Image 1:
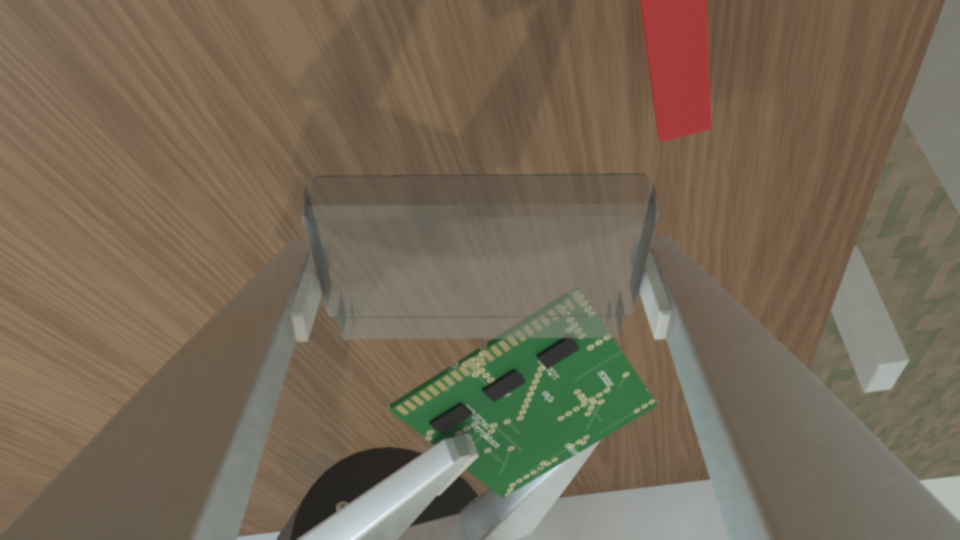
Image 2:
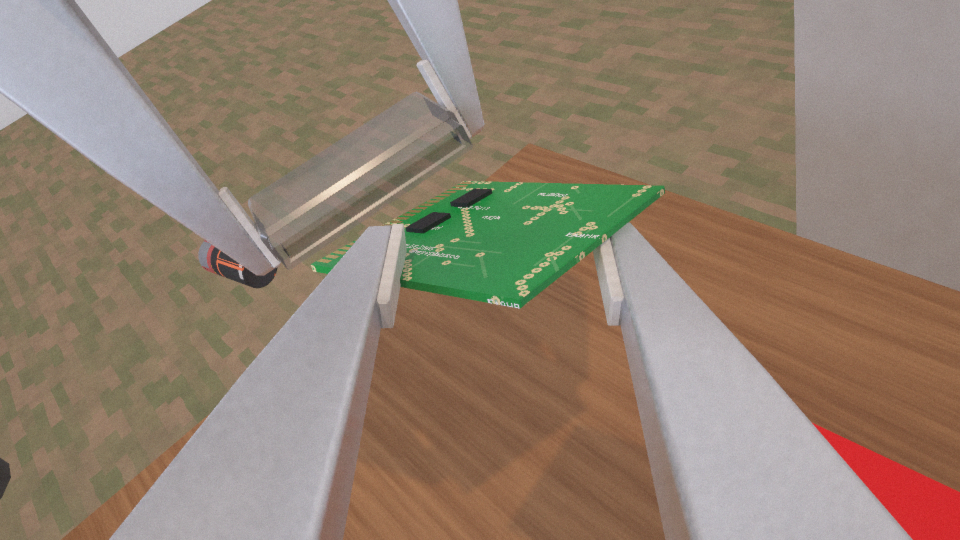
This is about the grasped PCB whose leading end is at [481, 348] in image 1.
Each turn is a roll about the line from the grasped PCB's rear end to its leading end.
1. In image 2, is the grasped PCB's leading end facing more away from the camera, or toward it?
away

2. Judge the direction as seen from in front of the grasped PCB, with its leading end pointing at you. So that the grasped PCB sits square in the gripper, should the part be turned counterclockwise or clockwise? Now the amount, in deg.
counterclockwise, 17°

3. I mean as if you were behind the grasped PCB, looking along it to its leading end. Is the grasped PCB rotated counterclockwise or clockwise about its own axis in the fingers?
counterclockwise
